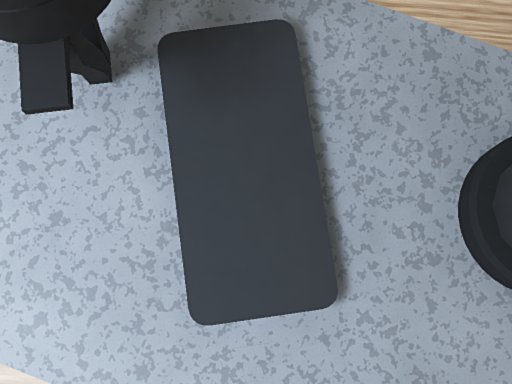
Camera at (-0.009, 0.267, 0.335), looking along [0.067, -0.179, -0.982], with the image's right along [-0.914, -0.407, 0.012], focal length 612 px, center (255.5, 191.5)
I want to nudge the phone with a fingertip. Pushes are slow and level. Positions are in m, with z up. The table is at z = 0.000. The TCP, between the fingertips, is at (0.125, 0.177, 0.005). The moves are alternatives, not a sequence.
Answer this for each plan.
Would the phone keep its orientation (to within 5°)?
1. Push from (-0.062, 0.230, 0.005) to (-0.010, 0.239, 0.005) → No
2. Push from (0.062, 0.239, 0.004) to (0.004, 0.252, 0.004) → No
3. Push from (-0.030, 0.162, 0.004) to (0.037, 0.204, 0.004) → Yes
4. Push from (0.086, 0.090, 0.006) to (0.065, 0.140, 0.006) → Yes
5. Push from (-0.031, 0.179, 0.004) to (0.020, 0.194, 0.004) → Yes
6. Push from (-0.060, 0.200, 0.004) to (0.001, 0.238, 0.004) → No
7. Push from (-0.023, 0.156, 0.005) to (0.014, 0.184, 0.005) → Yes
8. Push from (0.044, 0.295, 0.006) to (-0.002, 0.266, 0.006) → No
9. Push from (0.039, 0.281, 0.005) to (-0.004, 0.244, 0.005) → No
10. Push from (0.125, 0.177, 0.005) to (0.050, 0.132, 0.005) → No
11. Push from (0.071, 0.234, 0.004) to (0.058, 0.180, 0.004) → No
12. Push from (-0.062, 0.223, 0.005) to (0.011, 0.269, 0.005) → No
